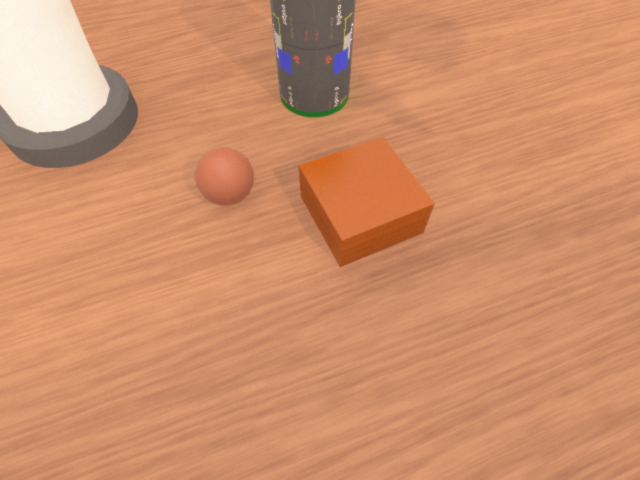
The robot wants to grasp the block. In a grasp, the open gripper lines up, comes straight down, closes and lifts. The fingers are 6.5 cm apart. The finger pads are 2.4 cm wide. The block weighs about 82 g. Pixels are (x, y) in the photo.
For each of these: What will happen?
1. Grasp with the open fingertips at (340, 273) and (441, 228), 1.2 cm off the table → It's held firmly, and lifts cleanly.
